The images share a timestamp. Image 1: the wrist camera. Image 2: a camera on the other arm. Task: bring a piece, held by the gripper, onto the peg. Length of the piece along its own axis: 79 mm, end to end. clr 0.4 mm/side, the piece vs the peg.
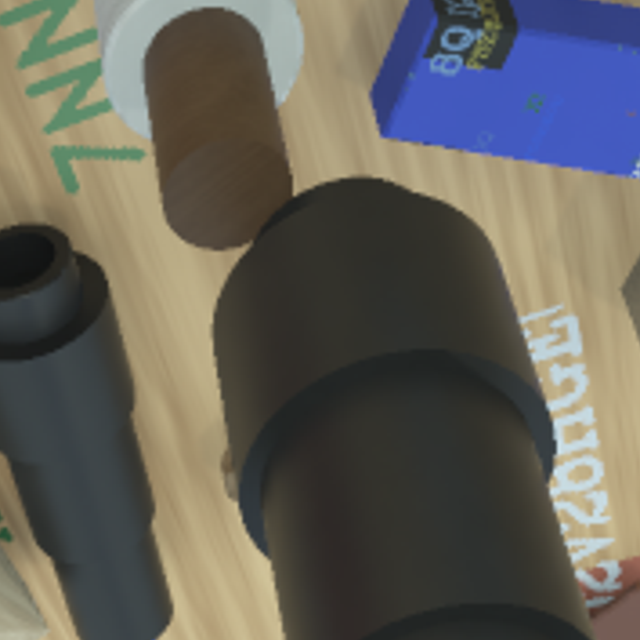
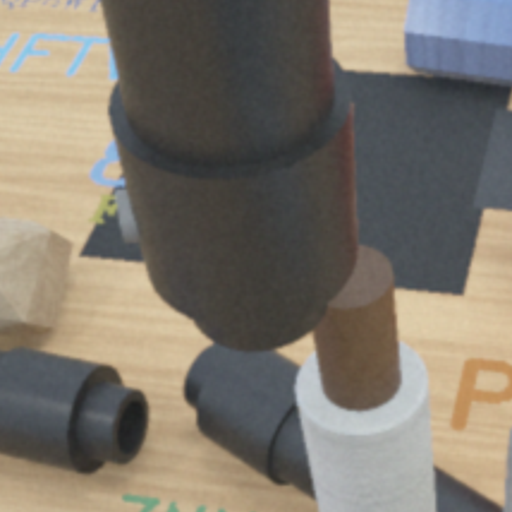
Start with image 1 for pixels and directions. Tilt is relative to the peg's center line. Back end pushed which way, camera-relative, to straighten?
Away from the camera.
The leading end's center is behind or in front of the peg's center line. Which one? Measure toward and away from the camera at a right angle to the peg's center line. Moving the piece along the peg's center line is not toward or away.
Behind
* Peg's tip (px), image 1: [227, 195]
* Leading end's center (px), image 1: [342, 261]
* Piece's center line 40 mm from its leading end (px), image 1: [418, 576]
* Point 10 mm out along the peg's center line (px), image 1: [241, 270]
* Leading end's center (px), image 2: [259, 300]
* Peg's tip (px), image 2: [348, 275]
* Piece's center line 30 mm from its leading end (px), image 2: [229, 89]
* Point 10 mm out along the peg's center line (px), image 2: [340, 213]
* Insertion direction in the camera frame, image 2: [0.06, 0.60, 0.80]
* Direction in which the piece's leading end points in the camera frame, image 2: [0.01, 0.59, 0.81]
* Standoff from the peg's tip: 2.0 mm
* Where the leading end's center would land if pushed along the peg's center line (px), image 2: [261, 312]
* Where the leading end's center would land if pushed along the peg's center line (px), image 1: [339, 246]
